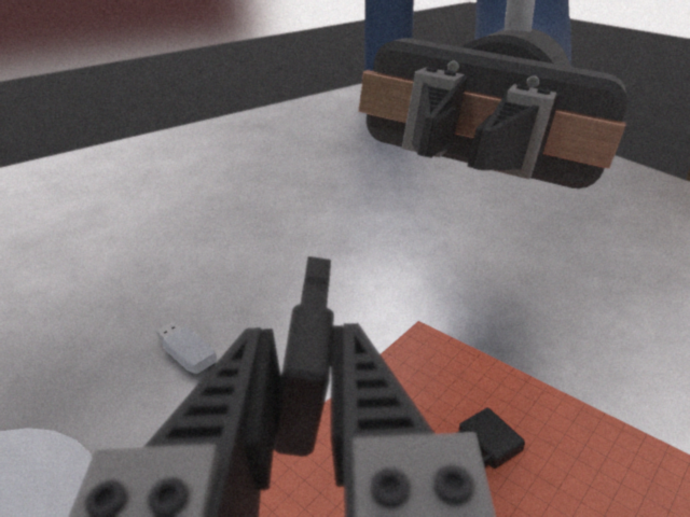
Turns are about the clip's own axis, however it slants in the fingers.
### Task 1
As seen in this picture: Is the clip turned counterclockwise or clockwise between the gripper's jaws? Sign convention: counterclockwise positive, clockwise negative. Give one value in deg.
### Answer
-13

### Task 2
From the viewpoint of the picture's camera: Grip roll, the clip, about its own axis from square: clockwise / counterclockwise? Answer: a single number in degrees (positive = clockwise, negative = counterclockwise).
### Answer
+13

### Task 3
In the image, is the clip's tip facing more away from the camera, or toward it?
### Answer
away

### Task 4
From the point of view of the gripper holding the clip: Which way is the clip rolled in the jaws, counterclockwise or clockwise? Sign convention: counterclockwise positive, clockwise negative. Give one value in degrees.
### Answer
-13

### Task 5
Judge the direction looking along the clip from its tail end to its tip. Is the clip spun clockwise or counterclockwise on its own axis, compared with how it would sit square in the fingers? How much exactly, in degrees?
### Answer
13° clockwise
